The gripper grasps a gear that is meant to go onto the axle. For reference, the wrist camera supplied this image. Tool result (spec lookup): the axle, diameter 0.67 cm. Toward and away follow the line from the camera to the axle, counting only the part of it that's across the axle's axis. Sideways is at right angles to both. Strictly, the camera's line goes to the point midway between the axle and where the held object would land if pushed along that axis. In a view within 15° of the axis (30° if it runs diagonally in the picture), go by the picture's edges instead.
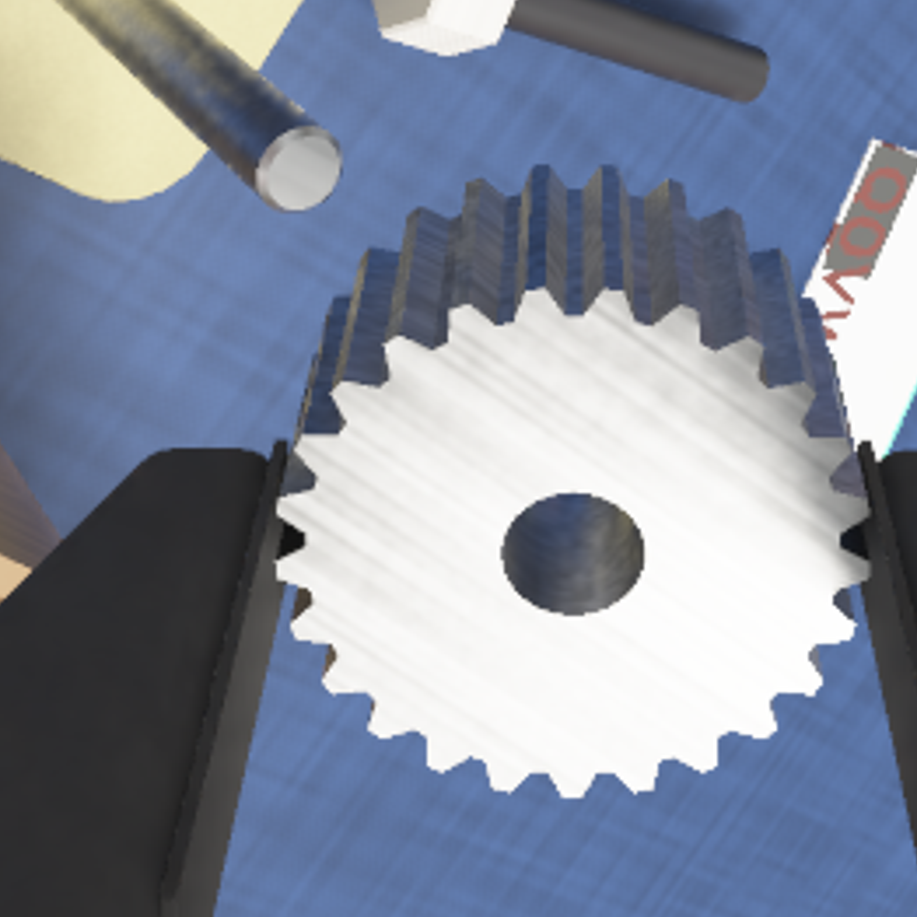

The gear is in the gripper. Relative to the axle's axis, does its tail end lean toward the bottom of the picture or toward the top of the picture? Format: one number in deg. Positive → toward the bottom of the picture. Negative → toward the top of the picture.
23
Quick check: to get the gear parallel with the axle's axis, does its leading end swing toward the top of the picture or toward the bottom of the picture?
Down
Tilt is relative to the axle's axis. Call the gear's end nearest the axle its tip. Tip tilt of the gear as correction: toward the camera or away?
As correction, the tip should be tilted 23° toward the camera.
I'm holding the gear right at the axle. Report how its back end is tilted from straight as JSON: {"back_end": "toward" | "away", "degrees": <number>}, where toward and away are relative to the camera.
{"back_end": "toward", "degrees": 23}
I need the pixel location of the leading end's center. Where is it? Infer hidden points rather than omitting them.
[574, 404]
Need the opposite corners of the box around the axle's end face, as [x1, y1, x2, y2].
[267, 136, 339, 210]
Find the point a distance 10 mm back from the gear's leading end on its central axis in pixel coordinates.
[573, 503]
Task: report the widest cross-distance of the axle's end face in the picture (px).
80 px
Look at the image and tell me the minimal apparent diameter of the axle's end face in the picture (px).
65 px
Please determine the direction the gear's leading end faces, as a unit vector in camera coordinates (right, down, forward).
[-0.01, -0.33, 0.94]
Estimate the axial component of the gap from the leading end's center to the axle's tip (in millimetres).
34.9 mm
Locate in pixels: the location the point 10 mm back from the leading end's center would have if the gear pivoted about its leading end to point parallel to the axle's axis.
[672, 492]
